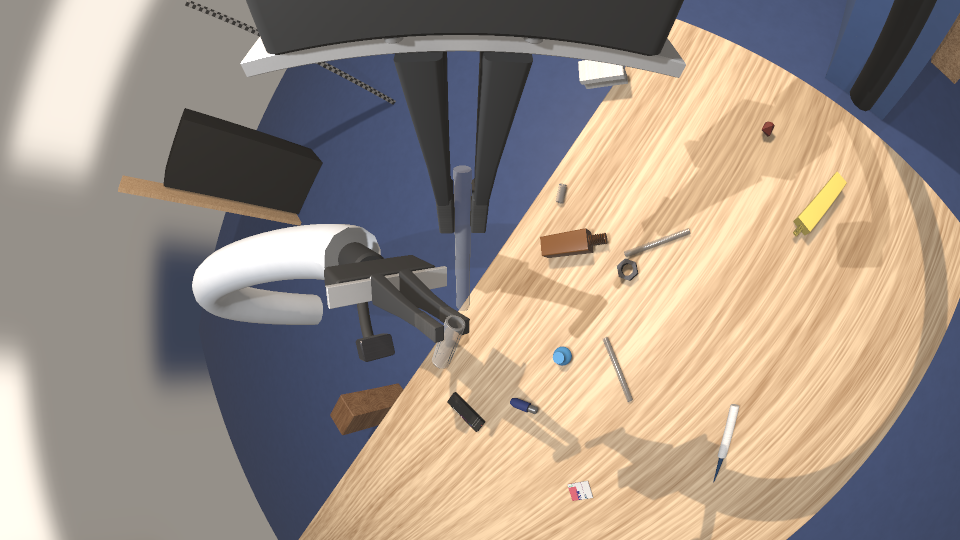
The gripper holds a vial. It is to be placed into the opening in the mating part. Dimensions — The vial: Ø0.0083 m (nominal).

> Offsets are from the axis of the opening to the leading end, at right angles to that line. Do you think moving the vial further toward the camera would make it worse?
Yes

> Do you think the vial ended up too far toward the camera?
Yes

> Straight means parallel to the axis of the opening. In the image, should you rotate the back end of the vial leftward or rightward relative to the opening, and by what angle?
Rightward, 14°

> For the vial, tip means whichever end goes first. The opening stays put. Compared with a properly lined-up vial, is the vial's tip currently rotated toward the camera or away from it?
The tip is rotated 8° away from the camera.

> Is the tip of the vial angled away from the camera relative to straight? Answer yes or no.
yes
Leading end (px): [463, 306]
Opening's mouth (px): [455, 322]
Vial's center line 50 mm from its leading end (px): [462, 244]
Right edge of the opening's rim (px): [463, 325]
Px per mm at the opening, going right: 1.5
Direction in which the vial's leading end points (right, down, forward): [-0.03, 0.74, 0.67]

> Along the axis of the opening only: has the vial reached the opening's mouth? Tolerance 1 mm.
No
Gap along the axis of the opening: 18 mm
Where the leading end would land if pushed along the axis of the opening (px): [455, 325]
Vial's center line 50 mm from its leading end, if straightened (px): [487, 243]
